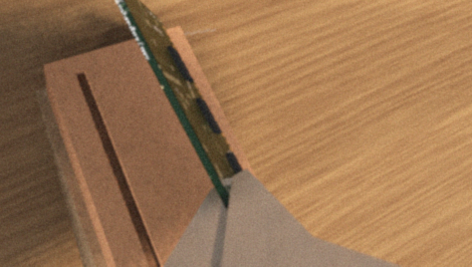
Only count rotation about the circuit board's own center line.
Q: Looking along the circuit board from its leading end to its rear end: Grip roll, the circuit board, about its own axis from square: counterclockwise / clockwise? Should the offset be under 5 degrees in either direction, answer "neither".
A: neither
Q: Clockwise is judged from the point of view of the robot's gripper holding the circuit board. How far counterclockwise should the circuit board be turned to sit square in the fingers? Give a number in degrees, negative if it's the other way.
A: -1
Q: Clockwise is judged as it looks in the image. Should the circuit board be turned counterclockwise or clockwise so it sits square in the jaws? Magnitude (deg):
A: clockwise, 1 degree
